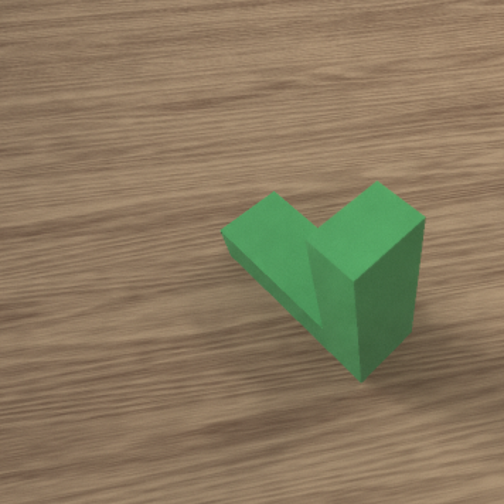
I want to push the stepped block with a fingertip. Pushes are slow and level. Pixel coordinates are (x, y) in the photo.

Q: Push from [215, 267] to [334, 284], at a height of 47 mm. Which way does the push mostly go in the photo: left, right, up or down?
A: right

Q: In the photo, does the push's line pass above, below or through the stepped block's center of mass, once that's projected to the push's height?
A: Below it

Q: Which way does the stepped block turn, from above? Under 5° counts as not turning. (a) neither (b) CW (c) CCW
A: c
